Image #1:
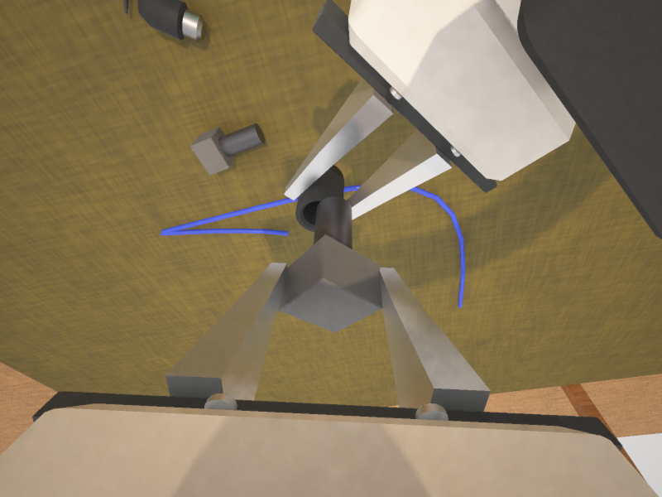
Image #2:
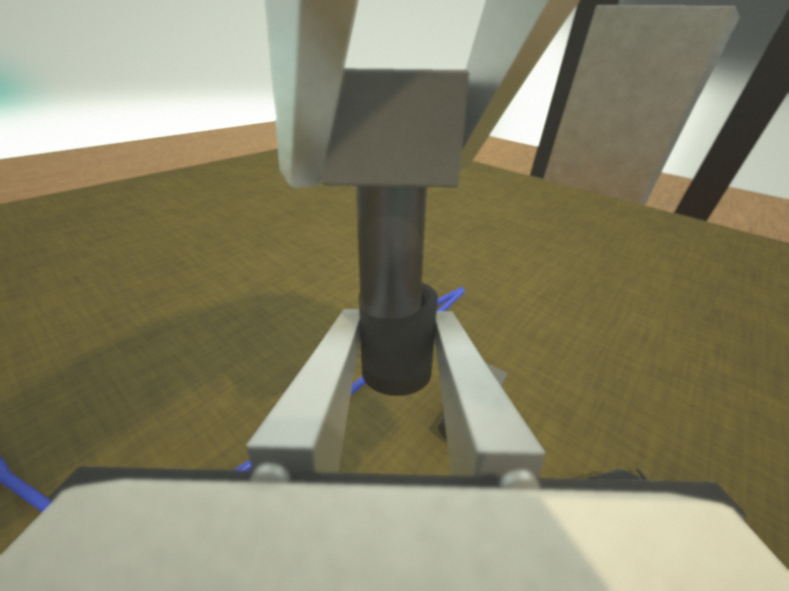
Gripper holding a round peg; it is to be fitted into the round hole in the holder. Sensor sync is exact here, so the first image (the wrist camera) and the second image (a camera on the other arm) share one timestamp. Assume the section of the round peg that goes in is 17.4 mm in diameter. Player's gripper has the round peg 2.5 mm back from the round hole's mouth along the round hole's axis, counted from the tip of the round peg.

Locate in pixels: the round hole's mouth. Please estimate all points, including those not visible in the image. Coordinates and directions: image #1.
(319, 216)

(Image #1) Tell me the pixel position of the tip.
(334, 210)

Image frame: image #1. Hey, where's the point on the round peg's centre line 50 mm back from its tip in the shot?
(330, 297)

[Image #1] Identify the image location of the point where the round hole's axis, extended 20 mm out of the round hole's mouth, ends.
(316, 244)

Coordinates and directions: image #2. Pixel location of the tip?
(390, 302)

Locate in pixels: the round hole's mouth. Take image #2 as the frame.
(398, 294)

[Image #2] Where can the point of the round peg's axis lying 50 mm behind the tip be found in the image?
(392, 104)

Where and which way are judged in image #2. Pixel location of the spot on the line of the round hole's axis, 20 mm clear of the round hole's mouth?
(399, 233)

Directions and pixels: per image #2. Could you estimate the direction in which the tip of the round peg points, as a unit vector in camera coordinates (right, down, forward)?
[-0.01, 0.88, 0.47]

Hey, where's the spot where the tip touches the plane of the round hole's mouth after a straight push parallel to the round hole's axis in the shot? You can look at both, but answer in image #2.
(390, 310)

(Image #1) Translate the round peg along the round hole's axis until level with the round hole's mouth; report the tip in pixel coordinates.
(334, 207)

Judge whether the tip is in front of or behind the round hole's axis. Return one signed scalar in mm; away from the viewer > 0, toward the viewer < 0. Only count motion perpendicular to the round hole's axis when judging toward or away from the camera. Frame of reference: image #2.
-10

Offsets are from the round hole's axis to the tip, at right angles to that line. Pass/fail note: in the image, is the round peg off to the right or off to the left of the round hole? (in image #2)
Off to the left

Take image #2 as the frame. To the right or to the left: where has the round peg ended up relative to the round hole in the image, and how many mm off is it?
To the left, 2 mm

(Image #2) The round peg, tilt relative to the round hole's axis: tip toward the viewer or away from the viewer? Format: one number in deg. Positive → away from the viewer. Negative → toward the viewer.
0
